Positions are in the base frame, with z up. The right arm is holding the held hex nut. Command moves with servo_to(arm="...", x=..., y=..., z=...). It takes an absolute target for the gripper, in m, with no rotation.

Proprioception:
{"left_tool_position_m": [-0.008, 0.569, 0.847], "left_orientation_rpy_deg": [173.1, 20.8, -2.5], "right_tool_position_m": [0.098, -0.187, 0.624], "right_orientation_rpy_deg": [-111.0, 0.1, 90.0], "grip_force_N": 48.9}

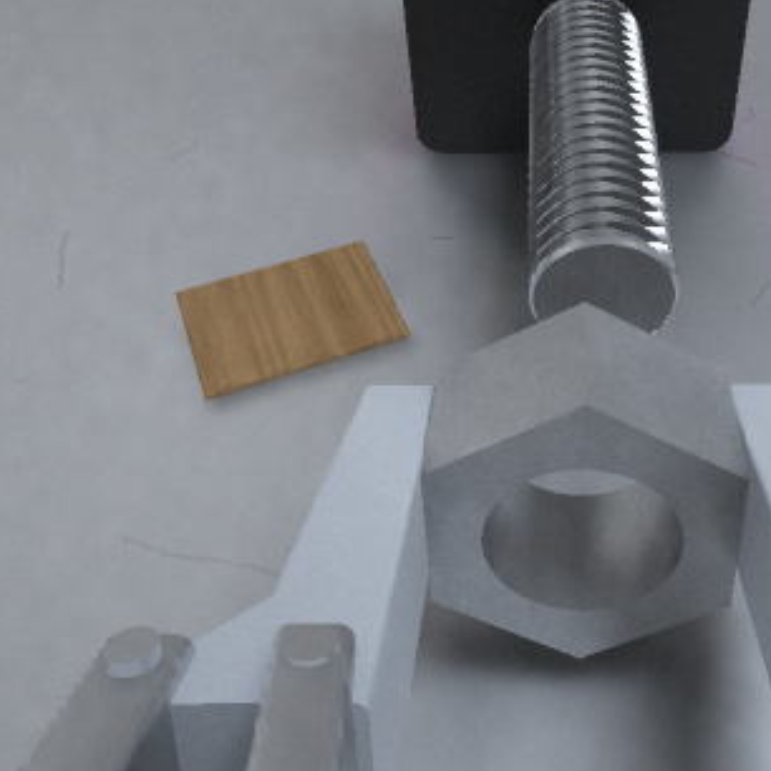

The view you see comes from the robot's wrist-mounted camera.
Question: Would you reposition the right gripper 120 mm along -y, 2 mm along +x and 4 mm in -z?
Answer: servo_to(arm="right", x=0.100, y=-0.307, z=0.620)
